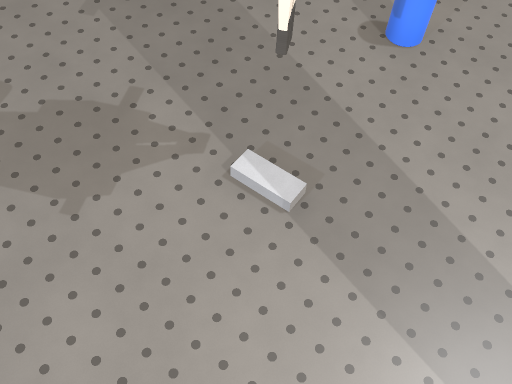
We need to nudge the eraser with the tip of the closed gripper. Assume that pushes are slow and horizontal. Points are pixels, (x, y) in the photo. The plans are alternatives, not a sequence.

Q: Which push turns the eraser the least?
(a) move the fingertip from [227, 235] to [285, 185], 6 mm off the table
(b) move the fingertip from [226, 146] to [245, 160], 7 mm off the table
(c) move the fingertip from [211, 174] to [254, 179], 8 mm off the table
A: (b)

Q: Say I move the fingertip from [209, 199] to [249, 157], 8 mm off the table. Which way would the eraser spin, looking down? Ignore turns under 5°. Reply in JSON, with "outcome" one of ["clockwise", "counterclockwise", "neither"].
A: {"outcome": "clockwise"}

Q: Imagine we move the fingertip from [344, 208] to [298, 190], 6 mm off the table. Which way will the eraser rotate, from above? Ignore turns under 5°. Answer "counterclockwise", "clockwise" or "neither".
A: neither
